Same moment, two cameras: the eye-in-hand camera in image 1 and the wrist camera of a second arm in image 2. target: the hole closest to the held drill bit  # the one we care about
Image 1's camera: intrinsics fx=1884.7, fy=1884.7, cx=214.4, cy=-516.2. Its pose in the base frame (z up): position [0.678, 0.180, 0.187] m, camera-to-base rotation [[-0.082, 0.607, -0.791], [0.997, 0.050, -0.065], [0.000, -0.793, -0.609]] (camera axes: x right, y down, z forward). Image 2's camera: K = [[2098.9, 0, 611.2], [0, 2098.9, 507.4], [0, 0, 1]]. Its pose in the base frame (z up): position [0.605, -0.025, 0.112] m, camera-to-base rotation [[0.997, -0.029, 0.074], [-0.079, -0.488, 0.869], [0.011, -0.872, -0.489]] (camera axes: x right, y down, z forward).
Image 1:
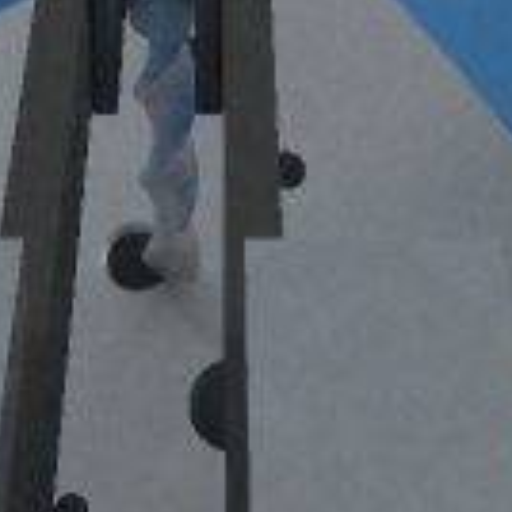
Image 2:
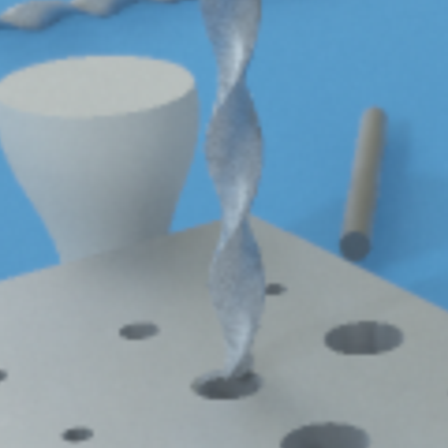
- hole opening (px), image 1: (138, 256)
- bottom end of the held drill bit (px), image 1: (170, 266)
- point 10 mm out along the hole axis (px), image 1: (135, 196)
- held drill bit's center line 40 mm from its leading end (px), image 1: (162, 22)
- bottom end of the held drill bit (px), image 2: (238, 368)
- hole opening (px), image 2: (227, 384)
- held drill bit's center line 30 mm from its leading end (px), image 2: (232, 78)
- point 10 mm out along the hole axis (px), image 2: (219, 291)
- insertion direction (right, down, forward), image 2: [-0.01, 0.87, 0.49]
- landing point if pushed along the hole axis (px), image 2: (238, 370)
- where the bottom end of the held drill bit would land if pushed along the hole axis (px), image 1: (170, 267)
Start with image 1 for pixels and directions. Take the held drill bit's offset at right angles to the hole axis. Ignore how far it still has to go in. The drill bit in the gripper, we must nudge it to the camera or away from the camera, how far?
Away from the camera, 1 mm.
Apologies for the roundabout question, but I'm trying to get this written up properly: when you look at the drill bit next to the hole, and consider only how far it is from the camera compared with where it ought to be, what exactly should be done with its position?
Move it farther from the camera
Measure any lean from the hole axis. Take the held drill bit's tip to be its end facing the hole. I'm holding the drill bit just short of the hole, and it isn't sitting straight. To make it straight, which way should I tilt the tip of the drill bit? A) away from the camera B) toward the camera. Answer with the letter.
B
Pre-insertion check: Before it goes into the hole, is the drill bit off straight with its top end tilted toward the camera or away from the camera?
Its top end is tilted 3° toward the camera.
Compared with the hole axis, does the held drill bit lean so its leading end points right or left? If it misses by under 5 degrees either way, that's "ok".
ok
